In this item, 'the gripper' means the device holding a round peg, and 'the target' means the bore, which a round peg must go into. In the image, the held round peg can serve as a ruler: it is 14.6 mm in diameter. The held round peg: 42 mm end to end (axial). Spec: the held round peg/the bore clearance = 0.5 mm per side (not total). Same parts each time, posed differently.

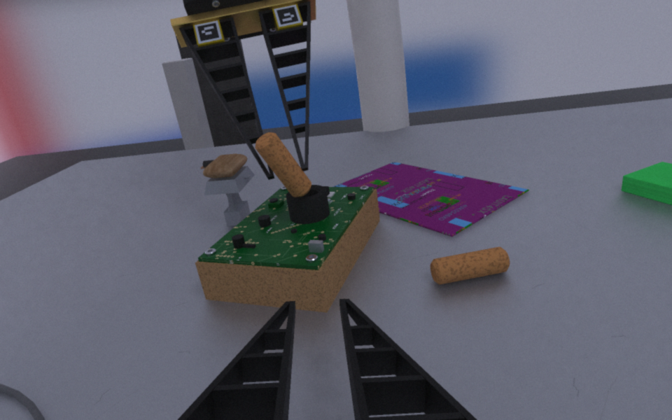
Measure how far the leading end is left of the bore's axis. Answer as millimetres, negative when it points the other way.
+1.6
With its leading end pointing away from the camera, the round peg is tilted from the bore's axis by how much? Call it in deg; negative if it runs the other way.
+10
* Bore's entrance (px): (306, 192)
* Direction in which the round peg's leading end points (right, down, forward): [0.50, 0.69, 0.53]

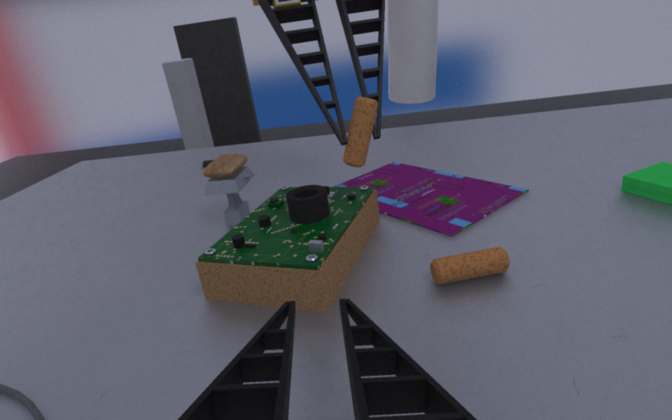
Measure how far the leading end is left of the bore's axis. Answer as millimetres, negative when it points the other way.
-32.7
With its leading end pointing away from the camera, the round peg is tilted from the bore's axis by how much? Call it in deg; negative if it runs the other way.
-4
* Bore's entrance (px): (306, 192)
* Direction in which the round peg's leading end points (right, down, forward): [-0.19, 0.93, 0.31]

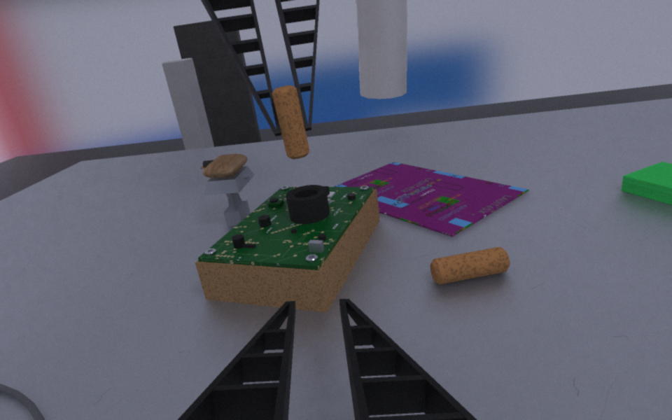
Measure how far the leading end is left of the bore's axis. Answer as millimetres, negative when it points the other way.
+0.6
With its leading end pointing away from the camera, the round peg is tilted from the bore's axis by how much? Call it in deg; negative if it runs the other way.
0
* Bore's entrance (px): (306, 192)
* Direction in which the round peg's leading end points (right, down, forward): [0.18, 0.90, 0.39]

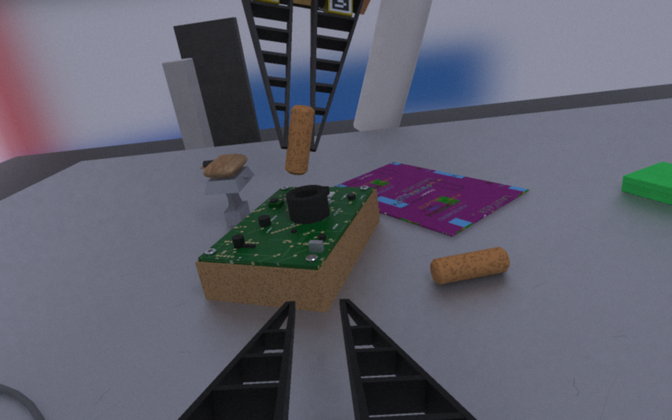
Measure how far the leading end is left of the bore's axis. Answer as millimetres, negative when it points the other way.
+4.3
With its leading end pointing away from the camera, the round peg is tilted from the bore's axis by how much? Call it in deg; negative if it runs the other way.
-1
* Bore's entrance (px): (306, 192)
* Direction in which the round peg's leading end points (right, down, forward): [-0.14, 0.93, 0.34]

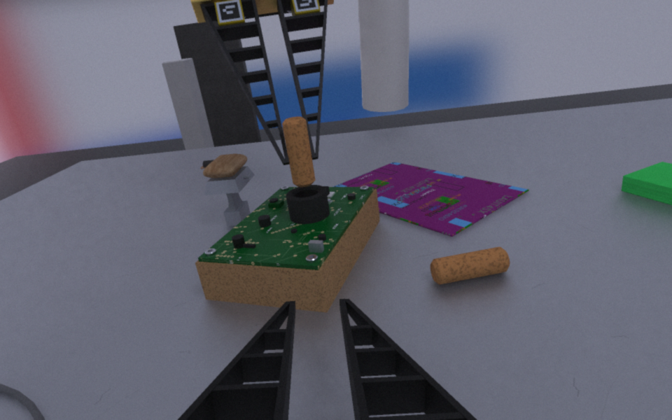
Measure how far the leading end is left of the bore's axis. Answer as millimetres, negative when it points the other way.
0.0
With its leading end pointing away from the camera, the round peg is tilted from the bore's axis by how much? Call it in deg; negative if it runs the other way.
0
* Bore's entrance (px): (306, 192)
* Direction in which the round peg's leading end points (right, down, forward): [0.13, 0.91, 0.39]

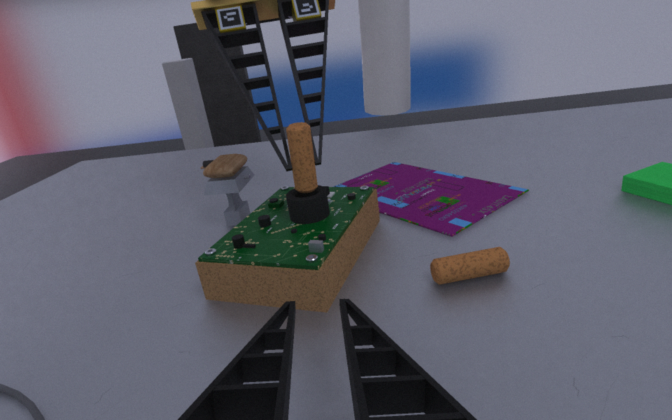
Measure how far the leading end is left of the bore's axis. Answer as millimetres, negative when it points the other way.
-0.7
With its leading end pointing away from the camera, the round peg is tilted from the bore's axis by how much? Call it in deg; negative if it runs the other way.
+1
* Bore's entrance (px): (306, 192)
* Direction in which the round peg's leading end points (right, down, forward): [0.10, 0.91, 0.41]

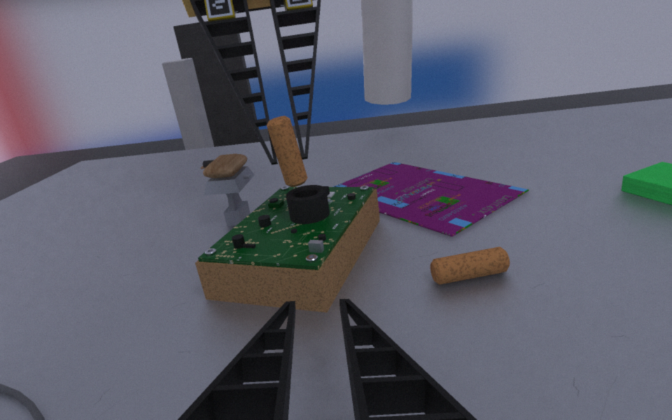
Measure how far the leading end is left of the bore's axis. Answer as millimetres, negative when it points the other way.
+4.5
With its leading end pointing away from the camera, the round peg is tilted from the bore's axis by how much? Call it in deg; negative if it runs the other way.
0
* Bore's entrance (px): (306, 192)
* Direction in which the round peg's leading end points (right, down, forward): [0.25, 0.88, 0.40]

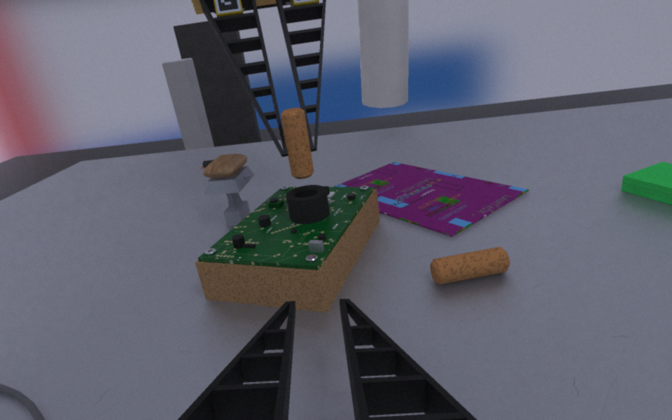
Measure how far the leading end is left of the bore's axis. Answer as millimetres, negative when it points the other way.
0.0
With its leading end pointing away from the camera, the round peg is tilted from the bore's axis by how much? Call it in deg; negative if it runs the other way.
0
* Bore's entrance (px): (306, 192)
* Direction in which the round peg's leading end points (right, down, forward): [0.13, 0.91, 0.39]
